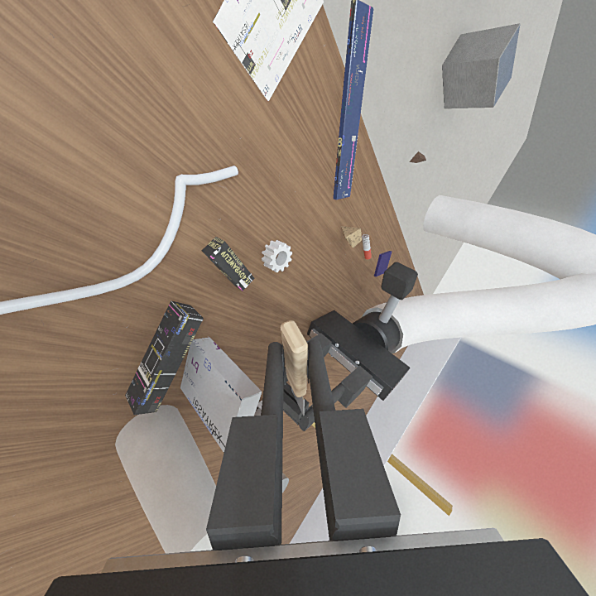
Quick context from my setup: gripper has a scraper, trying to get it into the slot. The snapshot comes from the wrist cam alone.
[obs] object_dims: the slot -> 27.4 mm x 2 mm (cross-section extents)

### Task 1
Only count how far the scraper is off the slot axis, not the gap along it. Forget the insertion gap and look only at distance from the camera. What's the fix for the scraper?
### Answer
Move it away from the camera.
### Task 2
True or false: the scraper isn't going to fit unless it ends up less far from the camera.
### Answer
False
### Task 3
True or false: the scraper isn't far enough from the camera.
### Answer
True
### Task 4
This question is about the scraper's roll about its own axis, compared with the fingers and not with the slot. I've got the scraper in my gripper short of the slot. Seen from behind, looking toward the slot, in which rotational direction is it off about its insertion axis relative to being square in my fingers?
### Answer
Counter-clockwise
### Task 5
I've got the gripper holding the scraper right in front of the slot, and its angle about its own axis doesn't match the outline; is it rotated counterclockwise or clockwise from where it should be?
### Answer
It's rotated 23.0° clockwise from where it should be.
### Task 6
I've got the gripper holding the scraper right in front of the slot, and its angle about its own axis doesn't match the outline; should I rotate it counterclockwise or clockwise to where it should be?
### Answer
Rotate it 23.0° counterclockwise.
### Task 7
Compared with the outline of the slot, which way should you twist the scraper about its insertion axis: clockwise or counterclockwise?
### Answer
Twist it counterclockwise.
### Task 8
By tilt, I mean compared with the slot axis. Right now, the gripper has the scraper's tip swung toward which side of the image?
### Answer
Right
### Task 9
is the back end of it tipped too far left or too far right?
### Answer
left
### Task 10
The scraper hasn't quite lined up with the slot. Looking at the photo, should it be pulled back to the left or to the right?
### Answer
It should be pulled back to the left.
